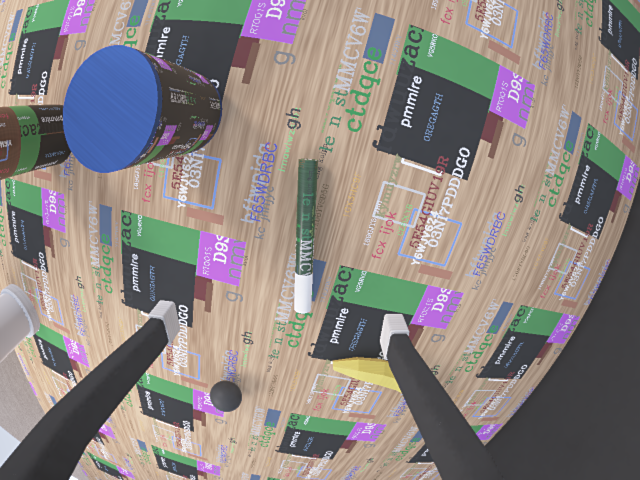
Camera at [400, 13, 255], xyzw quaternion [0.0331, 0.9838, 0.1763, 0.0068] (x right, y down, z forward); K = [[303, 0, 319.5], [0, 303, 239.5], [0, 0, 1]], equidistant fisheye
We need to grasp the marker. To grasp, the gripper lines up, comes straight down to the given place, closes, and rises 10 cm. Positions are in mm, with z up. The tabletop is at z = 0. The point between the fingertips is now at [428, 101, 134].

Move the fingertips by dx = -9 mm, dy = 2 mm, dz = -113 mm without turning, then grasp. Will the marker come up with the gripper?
No

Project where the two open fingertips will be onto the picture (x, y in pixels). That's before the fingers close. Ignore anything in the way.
[242, 242] and [367, 247]

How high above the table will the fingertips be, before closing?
21 mm
